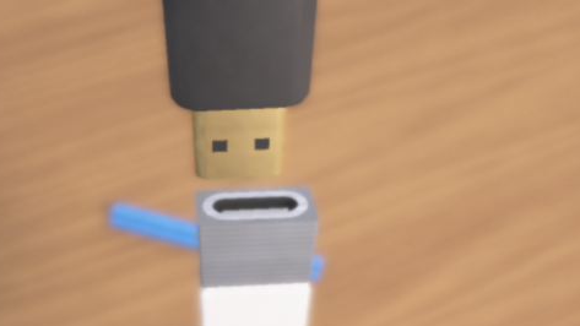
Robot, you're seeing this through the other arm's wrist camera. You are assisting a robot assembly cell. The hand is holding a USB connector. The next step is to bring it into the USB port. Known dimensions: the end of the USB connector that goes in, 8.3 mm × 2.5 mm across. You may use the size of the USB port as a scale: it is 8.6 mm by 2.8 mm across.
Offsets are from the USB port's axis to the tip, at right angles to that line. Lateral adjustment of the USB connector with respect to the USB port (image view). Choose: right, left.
Right

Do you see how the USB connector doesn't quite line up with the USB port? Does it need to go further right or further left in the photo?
It needs to go further right.

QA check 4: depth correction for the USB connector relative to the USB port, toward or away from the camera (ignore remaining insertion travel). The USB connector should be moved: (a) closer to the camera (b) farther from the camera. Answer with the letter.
b

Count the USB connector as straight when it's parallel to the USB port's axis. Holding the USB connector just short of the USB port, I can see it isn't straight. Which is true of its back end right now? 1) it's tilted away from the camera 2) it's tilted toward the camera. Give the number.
1

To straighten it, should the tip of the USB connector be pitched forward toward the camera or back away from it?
The tip should be pitched back away from the camera.

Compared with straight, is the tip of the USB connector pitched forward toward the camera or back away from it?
The tip is pitched forward toward the camera.
